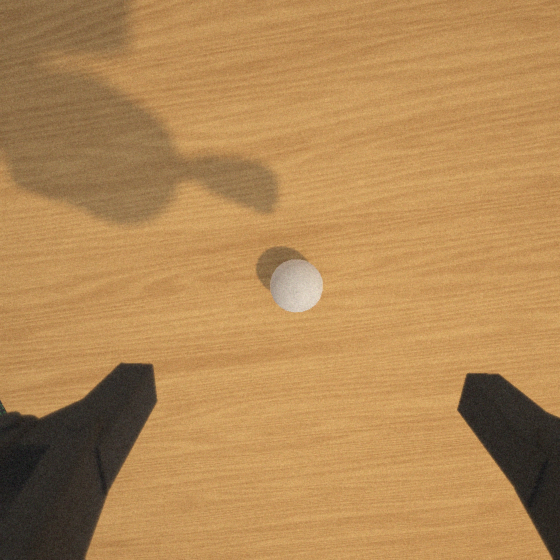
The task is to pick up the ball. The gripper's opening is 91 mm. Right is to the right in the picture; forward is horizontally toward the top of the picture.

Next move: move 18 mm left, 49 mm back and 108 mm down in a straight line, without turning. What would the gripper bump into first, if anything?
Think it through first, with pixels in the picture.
Path of the gripper's tip: (308, 388) to (267, 344)
Height above the table: 144 mm to 36 mm
Nothing is in the way.
Answer: Nothing
